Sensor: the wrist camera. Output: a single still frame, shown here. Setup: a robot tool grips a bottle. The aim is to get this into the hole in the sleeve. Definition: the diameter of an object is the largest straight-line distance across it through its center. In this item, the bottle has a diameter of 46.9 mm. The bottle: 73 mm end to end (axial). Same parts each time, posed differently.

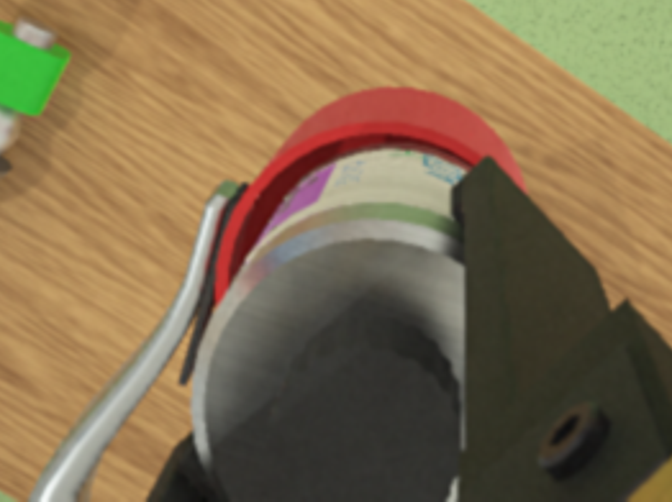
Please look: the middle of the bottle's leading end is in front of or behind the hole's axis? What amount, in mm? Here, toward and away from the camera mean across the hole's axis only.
in front, 3 mm
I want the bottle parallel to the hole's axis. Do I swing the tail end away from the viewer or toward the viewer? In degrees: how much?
0 deg
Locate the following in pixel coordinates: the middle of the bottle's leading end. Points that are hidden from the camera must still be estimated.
[394, 274]
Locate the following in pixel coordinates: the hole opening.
[380, 286]
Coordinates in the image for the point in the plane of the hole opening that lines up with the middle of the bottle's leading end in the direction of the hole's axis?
[394, 274]
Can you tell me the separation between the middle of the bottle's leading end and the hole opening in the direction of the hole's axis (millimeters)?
0 mm

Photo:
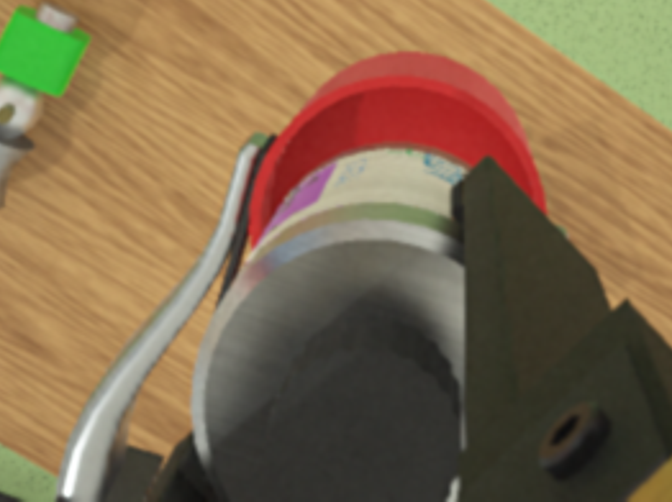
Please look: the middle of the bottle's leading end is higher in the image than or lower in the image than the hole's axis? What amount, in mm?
lower, 3 mm
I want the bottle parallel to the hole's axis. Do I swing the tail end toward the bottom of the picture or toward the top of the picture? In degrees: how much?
0 deg
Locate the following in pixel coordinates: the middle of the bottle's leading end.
[395, 273]
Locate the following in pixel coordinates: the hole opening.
[398, 225]
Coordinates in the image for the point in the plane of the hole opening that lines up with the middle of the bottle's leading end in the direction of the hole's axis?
[401, 240]
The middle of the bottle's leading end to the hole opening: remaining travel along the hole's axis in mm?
Can't tell exactly from nearly end-on: probably 20 to 47 mm. A look from the side would settle it.
